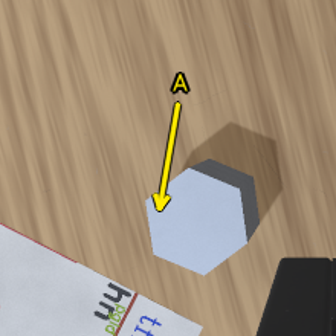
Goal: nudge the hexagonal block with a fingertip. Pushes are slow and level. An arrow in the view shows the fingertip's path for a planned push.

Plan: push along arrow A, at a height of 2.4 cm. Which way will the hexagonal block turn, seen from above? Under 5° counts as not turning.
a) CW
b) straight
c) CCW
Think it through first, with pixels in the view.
The push goes from (177, 104) to (159, 208).
In the view, it goes mostly down.
The center of mass is at (207, 213).
The push's line passes left of the center of mass.
Pushing down, left of the center of mass, turns it counterclockwise.
Answer: c
